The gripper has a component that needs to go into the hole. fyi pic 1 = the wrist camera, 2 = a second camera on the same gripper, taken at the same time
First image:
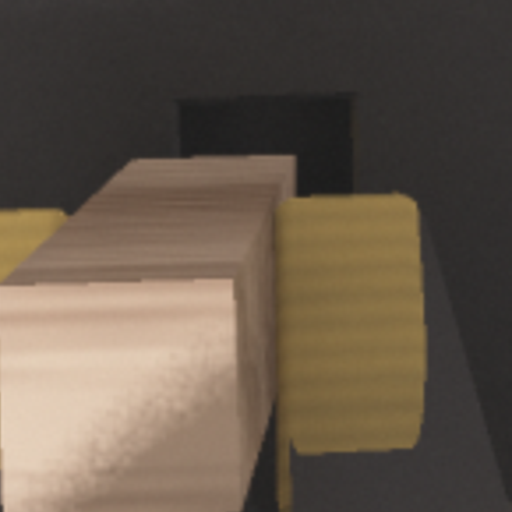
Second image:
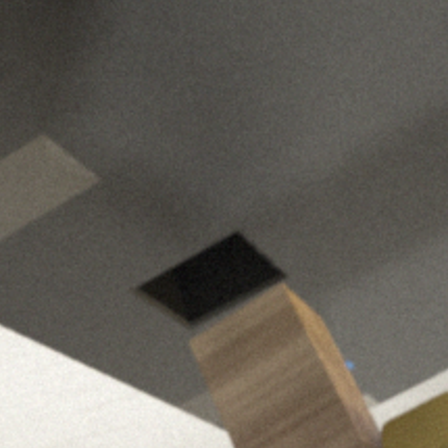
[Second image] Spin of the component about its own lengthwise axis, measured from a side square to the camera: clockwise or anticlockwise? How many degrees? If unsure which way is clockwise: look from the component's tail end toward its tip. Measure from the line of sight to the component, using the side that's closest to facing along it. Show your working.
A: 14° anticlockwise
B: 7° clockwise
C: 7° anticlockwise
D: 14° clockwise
Across its tip, its midline runs from (213, 356) to (302, 301)
Square to the camera, that would run from (209, 352) to (305, 306)
So it's rolled about 14° anticlockwise
Answer: A
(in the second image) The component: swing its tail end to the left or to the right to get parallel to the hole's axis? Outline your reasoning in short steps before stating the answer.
Tip at (257, 329)
10 mm back along its center line: (301, 421)
If it were straight, that would be at (294, 425)
The difference has a component of 7.9 px to the right
At about 11.49 px/mm, that's 7.9 / 11.49 = 0.7 mm
Its tail end leans asin(0.7 / 10) = 4° that way, so its tip points to the left
Answer: left
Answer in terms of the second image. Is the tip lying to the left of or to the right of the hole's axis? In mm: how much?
2.5 mm right
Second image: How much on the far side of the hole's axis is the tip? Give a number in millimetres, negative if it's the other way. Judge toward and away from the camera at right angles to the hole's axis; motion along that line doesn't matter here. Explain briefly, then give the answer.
Tip at (257, 329), hole at (212, 283)
Gap along the axis ≈ 7.8 mm
Pushed straight in, it lands at (232, 262)
Its miss has a component of 13.0 px nearer to the camera
Scale that way ≈ 5.22 px/mm
Offset = 13.0 / 5.22 = 2.5 mm
Answer: -2.5
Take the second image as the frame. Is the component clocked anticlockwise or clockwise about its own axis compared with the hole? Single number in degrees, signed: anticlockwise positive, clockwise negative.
0
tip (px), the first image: (215, 238)
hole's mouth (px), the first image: (267, 188)
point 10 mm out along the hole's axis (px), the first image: (265, 215)
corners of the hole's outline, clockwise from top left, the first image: (177, 105), (351, 99), (355, 270), (182, 278)
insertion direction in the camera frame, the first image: [-0.09, -0.01, 1.00]
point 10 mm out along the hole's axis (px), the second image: (244, 369)
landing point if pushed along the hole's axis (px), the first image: (220, 216)
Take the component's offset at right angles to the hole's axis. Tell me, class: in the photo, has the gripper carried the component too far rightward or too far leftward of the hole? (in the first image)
It has carried it too far leftward.
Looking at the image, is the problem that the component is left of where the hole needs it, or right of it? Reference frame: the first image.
It's left of it.
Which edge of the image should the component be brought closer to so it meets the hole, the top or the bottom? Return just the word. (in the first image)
top
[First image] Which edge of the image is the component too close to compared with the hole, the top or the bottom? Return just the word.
bottom
